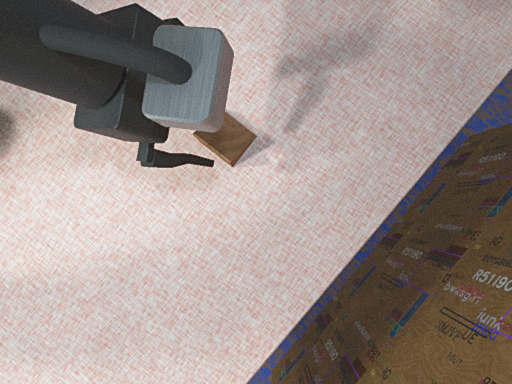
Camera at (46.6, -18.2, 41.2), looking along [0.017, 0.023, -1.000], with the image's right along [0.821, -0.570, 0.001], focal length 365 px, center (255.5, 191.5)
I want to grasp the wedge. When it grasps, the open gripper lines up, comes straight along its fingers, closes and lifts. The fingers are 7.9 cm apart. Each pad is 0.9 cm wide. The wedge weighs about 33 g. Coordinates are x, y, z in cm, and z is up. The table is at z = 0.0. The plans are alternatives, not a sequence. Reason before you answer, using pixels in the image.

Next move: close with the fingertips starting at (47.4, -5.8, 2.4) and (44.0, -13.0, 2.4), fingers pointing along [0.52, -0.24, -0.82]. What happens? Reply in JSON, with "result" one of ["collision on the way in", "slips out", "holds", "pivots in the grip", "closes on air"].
Open fingertips: (195, 103) and (208, 175)
Their height above the table: 2.4 cm
Way in: clear.
The fingers overlap it by 1.6 cm from their tips.
They meet a corner or a slope.
That's too steep for friction to hold.
Answer: {"result": "slips out"}

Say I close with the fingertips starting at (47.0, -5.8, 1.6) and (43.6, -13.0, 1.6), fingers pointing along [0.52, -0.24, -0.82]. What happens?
Open fingertips: (193, 106) and (205, 177)
Their height above the table: 1.6 cm
Way in: clear.
The fingers overlap it by 1.0 cm from their tips.
They meet a corner or a slope.
That's too steep for friction to hold.
Answer: It slips out as the fingers close.
